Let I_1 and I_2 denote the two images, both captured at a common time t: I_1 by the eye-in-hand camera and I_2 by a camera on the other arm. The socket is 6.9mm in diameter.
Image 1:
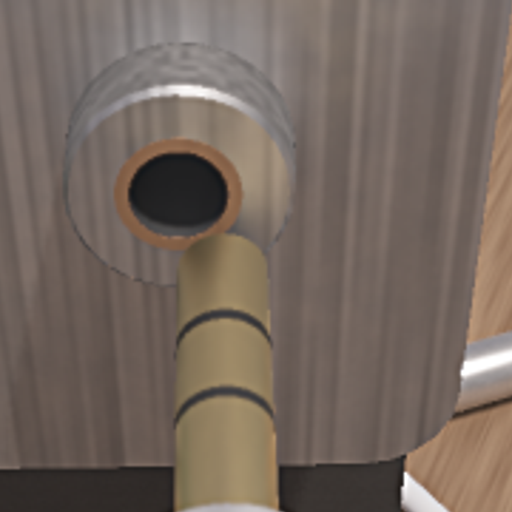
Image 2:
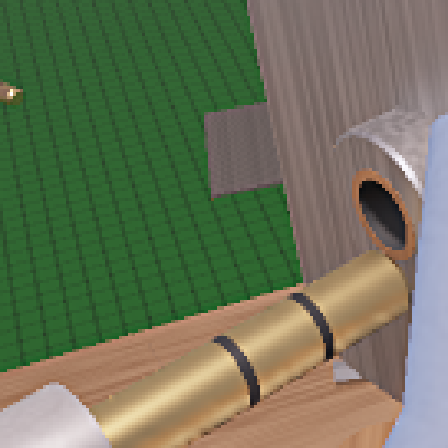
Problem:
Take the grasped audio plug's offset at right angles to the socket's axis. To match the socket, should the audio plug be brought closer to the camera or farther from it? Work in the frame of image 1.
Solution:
Closer
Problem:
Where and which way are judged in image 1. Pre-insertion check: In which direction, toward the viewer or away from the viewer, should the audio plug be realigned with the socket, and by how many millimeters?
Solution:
Toward the viewer, 4.2 mm
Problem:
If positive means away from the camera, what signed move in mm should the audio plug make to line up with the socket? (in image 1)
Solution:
-4.2 mm
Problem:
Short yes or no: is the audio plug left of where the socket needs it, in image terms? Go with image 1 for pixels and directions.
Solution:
No
